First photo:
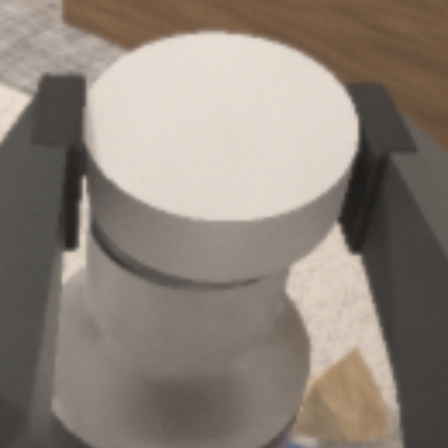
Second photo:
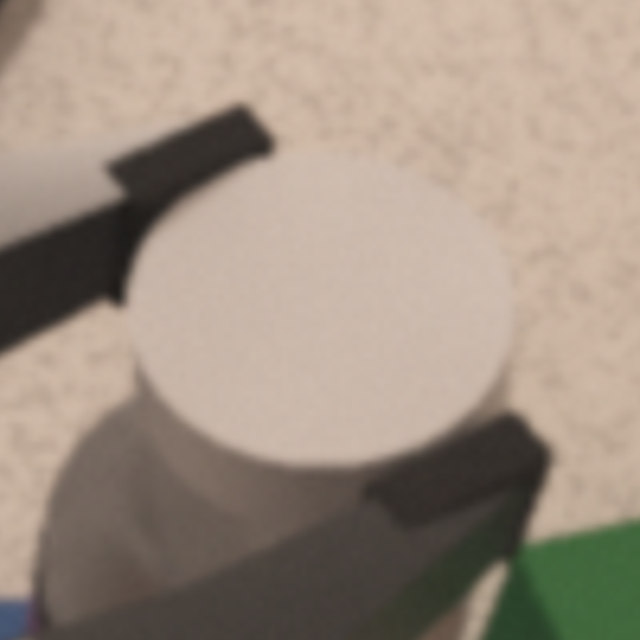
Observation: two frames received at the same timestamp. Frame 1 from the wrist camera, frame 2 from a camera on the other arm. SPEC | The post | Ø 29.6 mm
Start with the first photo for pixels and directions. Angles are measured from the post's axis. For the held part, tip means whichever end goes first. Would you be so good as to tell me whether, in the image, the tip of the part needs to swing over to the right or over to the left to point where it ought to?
It needs to swing 2° over to the left.

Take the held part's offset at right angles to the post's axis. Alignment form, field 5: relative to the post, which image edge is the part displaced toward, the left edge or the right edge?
Right edge

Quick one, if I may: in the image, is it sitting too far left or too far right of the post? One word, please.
right

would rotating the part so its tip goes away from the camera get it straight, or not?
no
